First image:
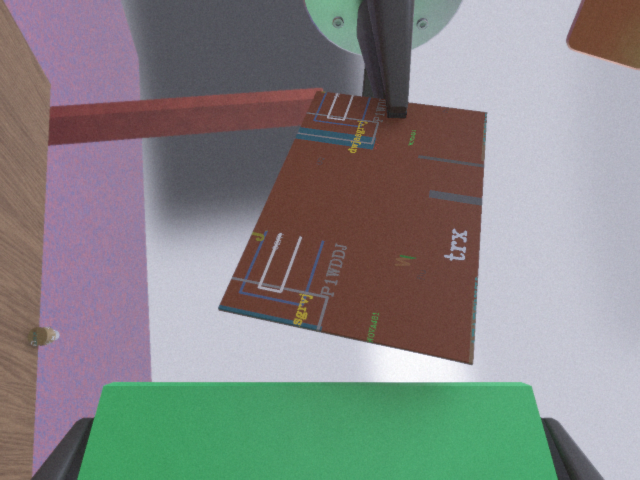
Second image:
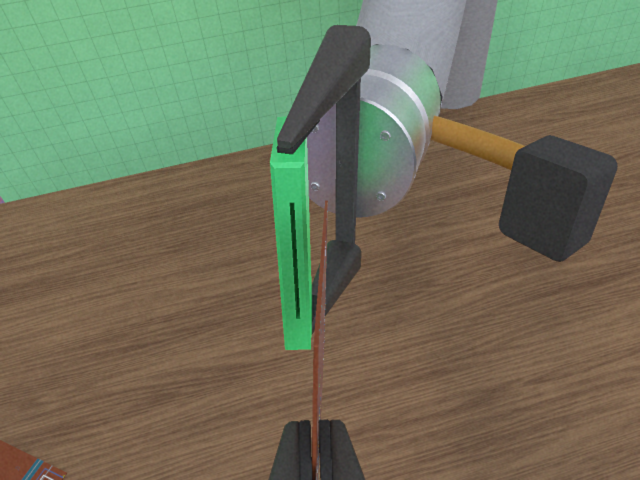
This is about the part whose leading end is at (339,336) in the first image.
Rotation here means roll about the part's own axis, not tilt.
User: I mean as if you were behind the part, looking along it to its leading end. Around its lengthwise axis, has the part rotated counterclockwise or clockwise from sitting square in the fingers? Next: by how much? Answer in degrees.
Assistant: clockwise, 2 degrees
